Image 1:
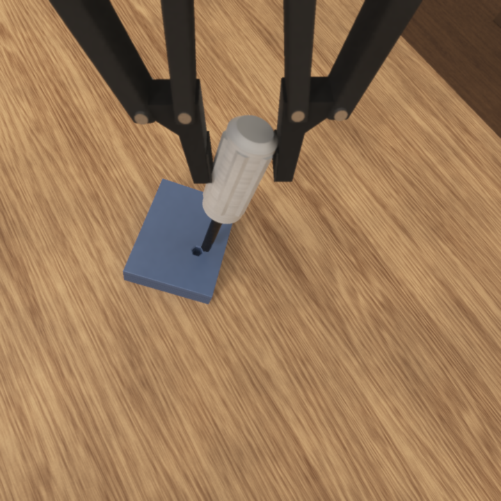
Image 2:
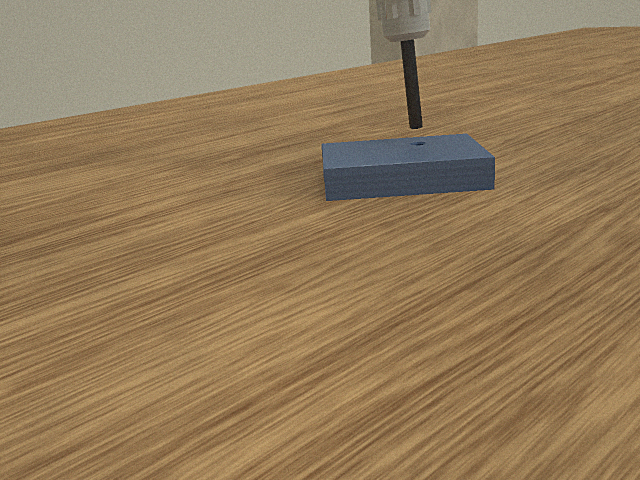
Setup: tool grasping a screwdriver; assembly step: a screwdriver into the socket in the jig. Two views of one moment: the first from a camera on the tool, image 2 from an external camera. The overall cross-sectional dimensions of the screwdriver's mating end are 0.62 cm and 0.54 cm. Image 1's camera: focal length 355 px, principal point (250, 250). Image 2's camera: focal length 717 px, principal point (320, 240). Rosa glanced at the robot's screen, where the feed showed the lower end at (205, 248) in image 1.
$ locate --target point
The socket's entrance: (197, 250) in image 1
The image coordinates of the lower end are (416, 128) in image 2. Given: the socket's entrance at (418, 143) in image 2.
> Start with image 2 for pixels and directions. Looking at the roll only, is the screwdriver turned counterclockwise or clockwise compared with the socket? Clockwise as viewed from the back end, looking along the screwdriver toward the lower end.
Counterclockwise
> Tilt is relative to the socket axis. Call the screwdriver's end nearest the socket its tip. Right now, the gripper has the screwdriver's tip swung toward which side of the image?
Right
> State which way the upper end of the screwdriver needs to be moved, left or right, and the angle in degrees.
Right, 5 degrees
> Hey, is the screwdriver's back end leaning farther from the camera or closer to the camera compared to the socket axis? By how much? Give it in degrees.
Farther, 1°
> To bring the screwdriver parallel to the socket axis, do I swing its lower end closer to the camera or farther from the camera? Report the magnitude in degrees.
Farther, 1°
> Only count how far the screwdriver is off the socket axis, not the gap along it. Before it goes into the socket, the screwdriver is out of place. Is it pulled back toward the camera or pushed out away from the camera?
Pushed out
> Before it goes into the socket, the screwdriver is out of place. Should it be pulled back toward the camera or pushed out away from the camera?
Pulled back
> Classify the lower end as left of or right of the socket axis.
Left
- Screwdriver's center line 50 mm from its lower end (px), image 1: (226, 198)
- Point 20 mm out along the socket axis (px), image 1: (201, 235)
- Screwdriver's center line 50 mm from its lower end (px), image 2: (404, 17)
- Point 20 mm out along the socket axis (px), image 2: (417, 100)
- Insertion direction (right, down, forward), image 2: [0.07, 0.94, 0.32]
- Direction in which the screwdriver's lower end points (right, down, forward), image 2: [0.14, 0.95, 0.29]
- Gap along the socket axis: 6.5 mm
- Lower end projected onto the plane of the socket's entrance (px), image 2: (416, 141)
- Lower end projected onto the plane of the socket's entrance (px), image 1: (204, 252)
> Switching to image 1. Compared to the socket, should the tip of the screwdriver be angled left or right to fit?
Right.
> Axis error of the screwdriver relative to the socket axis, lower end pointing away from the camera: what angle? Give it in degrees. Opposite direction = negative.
-4
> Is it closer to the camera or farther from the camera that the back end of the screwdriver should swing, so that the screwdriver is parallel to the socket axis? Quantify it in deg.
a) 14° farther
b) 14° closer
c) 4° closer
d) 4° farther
c
